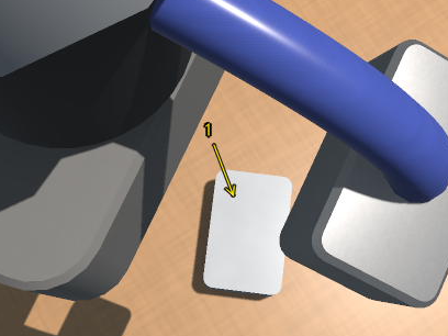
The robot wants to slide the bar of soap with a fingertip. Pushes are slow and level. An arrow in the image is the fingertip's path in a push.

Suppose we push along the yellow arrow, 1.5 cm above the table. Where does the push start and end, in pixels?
From (213, 144) to (233, 195)

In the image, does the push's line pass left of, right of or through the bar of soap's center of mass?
Through it

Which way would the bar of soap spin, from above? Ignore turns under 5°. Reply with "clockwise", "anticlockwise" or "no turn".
no turn
